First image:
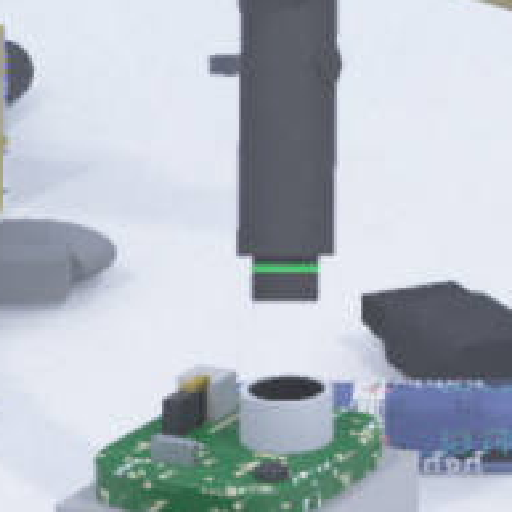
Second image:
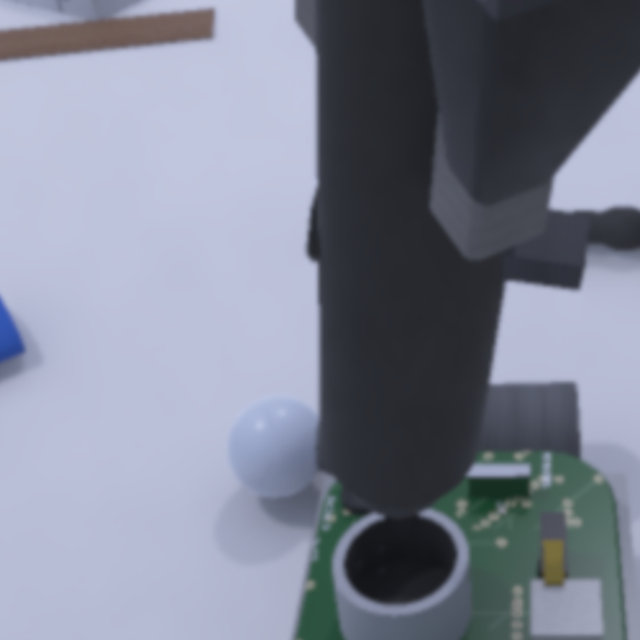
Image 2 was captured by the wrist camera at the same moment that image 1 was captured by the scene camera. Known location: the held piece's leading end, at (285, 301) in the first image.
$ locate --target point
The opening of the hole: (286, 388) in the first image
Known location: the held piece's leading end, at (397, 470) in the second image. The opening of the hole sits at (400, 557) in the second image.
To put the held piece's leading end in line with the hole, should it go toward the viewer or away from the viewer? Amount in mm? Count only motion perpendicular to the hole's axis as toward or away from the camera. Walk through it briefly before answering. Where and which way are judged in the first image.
The first image: tip at (285, 301), hole at (286, 388)
The second image: tip at (397, 470), hole at (400, 557)
Let g be the gap along the axis, d the offset away from the first image's camera, and s the offset to the right in the first image
s ≈ -0.1 mm
In the first image it looks 15.3 mm out along the axis: 0.95 g + 0.32 d = 15.3
In the second image it looks 9.3 mm out along the axis: 0.67 g - 0.7 d - 0.25 s = 9.3
Solving: g = 15.6 mm, d = 1.6 mm
=> Toward, 1.6 mm
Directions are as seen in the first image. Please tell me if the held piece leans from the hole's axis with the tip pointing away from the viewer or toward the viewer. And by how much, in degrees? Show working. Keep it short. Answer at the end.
If it were straight, the held piece would be seen about 73° from end-on
It's seen about 90° from end-on
Its tail end leans 90 - 73 = 17° away from the viewer, so its tip points toward the viewer
=> Toward, 17°
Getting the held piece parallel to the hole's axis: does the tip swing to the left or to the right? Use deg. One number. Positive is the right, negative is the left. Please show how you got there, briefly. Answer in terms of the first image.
Tip at (285, 301)
50 mm back along its center line: (288, 22)
If it were straight, that would be at (284, 28)
The difference has a component of 4.8 px to the right
At about 5.65 px/mm, that's 4.8 / 5.65 = 0.8 mm
Its tail end leans asin(0.8 / 50) = 1° that way, so its tip points to the left
=> +1
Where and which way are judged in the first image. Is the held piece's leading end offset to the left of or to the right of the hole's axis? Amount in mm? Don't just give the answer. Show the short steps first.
Tip at (285, 301), hole at (286, 388)
Gap along the axis ≈ 15.6 mm
Pushed straight in, it lands at (285, 385)
Its miss has a component of 0.7 px to the left
Scale that way ≈ 5.64 px/mm
Offset = 0.7 / 5.64 = 0.1 mm
=> Left, 0.1 mm
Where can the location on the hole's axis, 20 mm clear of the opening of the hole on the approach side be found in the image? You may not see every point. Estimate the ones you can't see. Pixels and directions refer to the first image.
(285, 280)
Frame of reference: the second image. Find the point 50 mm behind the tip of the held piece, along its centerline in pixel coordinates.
(420, 173)
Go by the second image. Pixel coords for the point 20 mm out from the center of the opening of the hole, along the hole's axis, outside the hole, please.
(387, 432)
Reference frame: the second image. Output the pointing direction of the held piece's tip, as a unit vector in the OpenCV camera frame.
[-0.10, 0.72, 0.69]
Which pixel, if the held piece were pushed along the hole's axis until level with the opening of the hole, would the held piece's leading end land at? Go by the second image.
(407, 566)
